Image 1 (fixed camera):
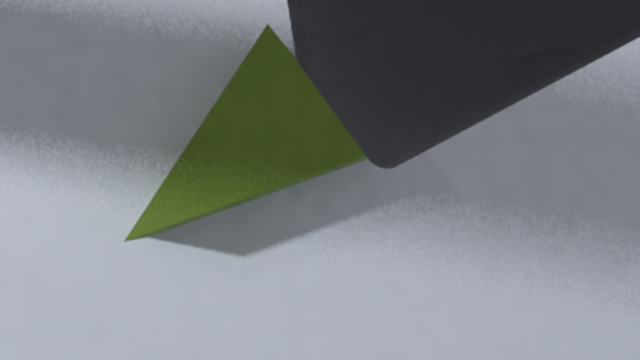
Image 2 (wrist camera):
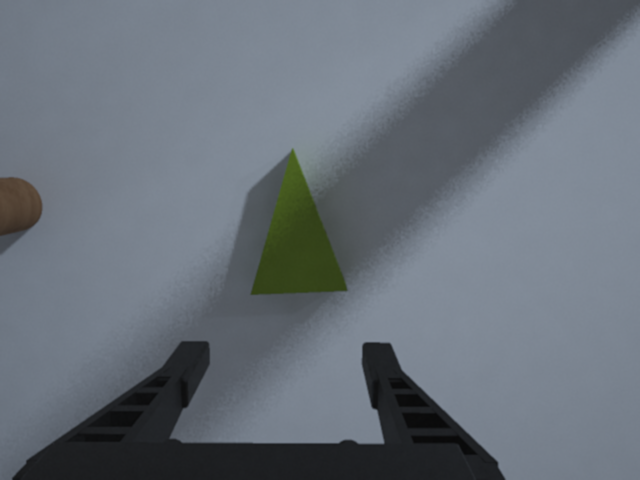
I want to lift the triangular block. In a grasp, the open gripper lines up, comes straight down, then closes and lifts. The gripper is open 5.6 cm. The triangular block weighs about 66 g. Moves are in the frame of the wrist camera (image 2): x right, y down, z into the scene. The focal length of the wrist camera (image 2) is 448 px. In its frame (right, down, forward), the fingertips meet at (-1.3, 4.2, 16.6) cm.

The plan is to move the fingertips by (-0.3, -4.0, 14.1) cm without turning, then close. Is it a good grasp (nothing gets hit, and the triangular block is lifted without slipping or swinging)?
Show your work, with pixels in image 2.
Open fingertips: (256, 242) and (338, 242)
Their height above the table: 1.4 cm
Way in: clear.
The fingers overlap it by 0.9 cm from their tips.
Width at the pads: 4.5 cm
Once gripped, the pads press on it about 20° from head-on.
Weight: about 66 g
Center of mass: (297, 243), 0.1 cm horizontally from the middle of where it's gripped
The pads can hold that.
Answer: Yes

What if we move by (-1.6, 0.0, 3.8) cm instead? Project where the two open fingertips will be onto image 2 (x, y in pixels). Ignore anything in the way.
(194, 332) and (317, 333)

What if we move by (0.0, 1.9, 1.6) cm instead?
(220, 389) and (357, 390)

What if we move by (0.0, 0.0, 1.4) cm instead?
(219, 344) and (358, 345)

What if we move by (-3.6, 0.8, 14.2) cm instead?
(208, 312) and (289, 313)

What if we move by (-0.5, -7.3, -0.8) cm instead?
(191, 152) and (350, 154)

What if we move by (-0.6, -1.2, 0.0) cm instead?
(193, 320) and (345, 321)

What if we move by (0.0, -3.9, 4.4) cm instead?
(233, 246) and (353, 248)
